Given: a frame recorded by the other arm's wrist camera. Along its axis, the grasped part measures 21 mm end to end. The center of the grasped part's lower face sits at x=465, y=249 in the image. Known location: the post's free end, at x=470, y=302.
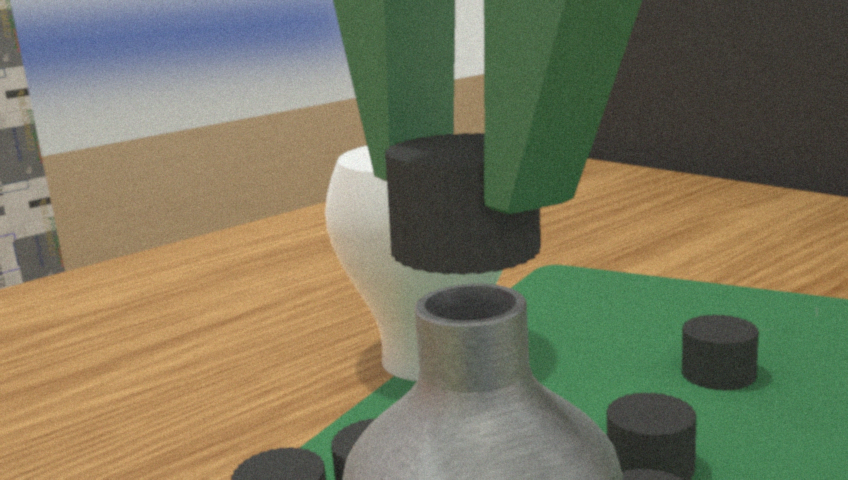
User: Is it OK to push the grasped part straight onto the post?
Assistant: Yes. It's lined up and straight, so guide it straight on.
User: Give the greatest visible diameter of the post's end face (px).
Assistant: 108
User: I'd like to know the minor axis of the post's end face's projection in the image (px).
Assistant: 40
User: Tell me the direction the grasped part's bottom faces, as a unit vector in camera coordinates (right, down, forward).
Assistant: [0.05, 0.95, 0.30]
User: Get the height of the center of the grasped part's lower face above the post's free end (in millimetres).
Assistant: 12
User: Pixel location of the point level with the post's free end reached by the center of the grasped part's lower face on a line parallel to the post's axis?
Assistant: x=468, y=302
